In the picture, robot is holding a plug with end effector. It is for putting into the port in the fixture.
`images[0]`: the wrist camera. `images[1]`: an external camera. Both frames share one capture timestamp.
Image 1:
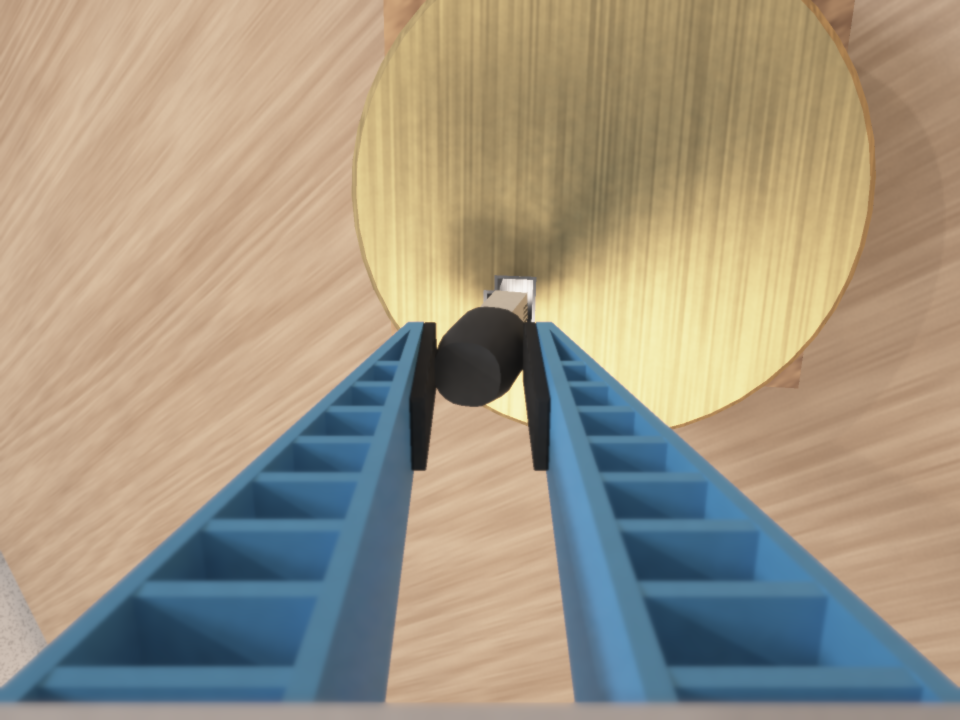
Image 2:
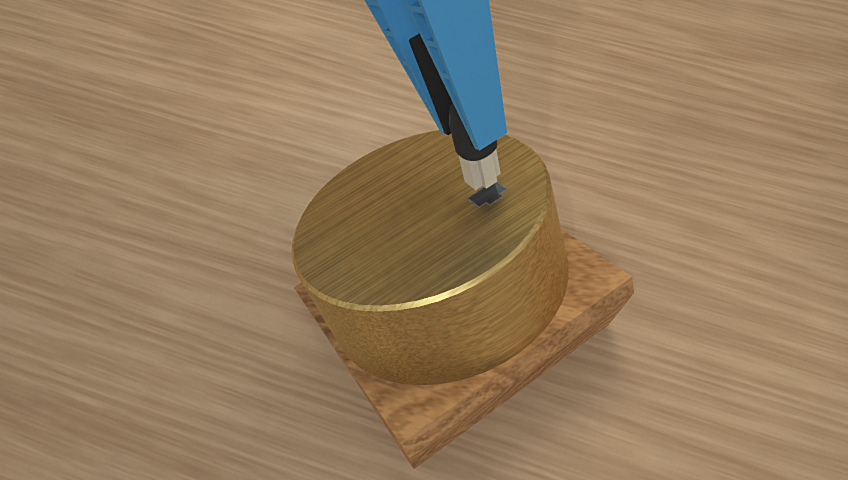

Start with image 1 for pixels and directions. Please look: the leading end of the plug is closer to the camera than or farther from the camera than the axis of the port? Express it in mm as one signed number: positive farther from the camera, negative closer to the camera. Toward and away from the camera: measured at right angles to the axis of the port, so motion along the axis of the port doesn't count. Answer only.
0

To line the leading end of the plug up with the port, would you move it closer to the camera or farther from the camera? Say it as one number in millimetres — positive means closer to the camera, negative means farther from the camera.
0

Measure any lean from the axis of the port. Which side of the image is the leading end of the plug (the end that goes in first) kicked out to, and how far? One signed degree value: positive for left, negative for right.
-8°

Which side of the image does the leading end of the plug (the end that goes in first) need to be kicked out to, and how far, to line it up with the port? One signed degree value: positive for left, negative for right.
8°

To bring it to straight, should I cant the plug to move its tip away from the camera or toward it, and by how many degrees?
Tip away from the camera, 2°

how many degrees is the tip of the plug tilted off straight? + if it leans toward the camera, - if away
+2°

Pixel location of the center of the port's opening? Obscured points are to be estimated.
[514, 307]

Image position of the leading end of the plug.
[511, 318]

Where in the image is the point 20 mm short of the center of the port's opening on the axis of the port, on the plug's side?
[505, 338]

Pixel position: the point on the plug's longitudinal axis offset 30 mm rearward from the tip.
[471, 369]

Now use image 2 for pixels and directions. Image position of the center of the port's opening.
[486, 193]

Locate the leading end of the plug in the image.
[482, 178]

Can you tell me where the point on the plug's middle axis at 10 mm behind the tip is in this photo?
[478, 157]

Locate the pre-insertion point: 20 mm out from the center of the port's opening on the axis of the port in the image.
[473, 150]

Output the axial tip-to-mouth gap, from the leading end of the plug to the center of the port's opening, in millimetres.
7 mm

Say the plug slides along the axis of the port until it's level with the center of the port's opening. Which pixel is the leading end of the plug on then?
[487, 193]

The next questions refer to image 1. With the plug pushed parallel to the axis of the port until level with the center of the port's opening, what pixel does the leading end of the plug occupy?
[514, 308]
